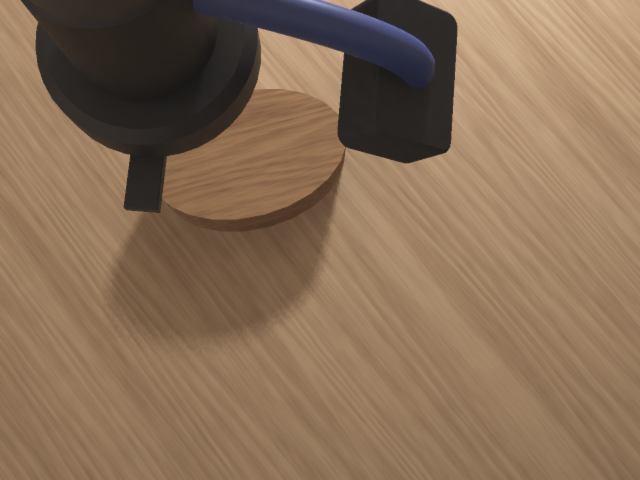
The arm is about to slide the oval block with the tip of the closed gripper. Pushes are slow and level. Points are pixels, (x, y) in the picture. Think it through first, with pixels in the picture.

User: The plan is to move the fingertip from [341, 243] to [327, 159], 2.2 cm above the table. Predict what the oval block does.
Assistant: Center of mass: [250, 162]
Looking along the push, its line passes 5.3 cm right of the center of mass.
Pushing on the right turns it counterclockwise.
Answer: It slides, and turns counterclockwise by about 20° (seen from above).
